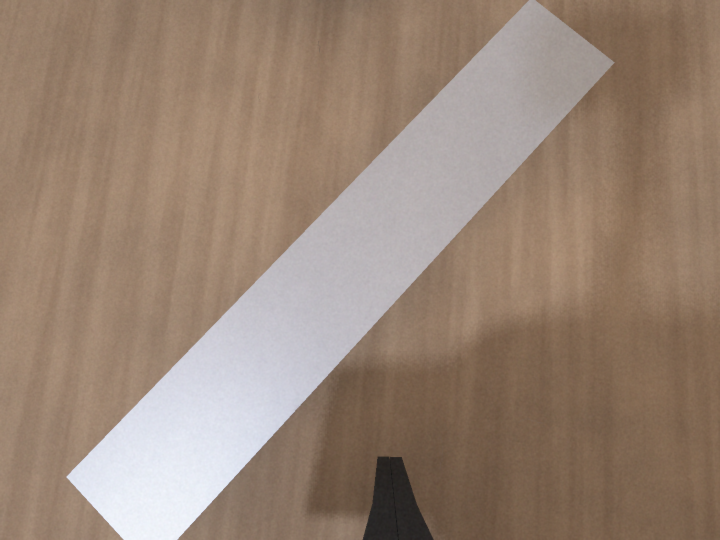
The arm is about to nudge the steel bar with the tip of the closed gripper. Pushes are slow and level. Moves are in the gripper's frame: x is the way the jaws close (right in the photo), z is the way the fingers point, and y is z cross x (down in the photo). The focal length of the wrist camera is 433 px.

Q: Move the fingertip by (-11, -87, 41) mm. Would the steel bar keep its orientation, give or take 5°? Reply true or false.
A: true

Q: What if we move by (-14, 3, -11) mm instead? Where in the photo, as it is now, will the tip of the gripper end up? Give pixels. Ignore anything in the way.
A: (345, 508)
